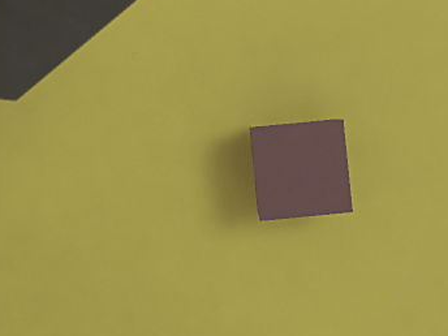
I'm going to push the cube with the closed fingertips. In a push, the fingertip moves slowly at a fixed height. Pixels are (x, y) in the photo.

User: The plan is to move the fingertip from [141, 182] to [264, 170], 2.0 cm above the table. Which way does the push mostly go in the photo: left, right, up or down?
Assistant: right

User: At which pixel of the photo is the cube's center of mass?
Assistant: [298, 167]

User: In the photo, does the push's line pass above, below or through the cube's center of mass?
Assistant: Through it

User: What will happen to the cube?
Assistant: It slides along with almost no turn.
